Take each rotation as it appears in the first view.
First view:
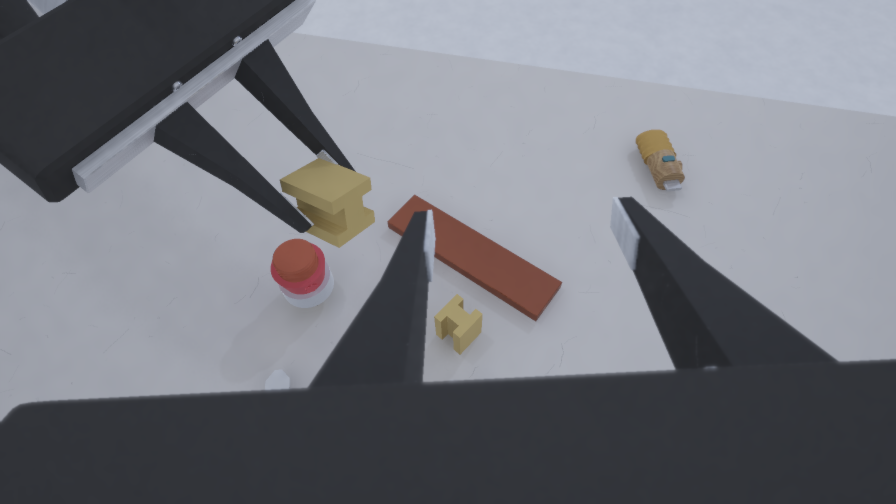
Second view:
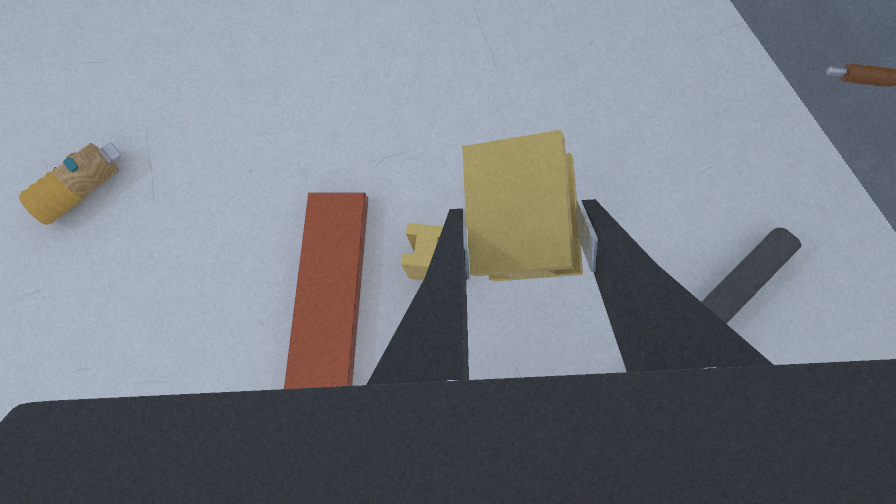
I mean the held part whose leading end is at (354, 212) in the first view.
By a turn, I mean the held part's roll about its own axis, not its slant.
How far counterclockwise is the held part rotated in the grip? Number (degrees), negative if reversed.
-16
